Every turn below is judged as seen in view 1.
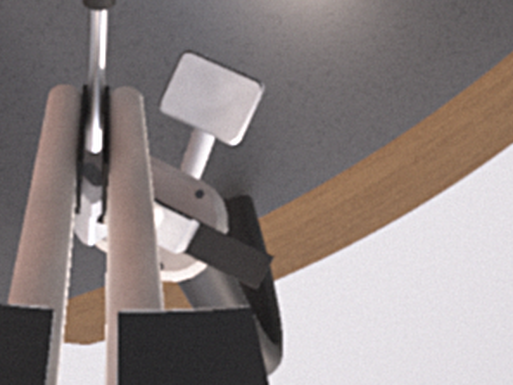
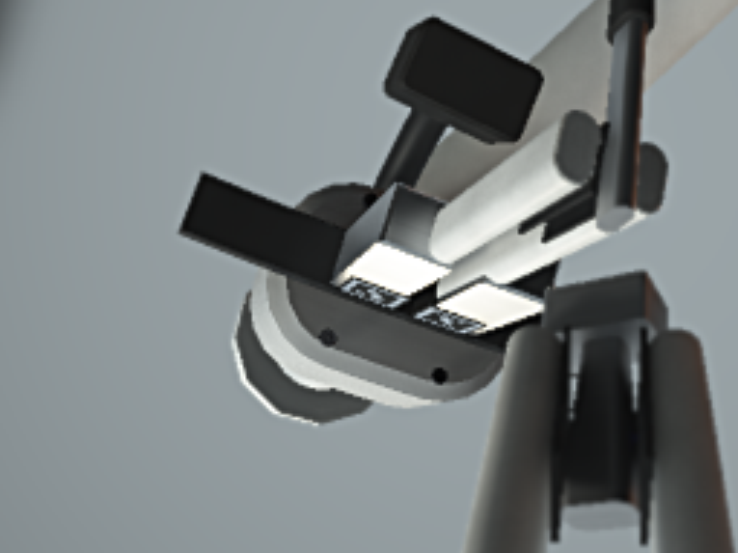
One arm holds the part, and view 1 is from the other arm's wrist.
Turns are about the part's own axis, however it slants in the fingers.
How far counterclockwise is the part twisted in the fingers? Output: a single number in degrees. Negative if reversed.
-21
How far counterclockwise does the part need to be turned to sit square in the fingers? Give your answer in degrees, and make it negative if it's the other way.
21
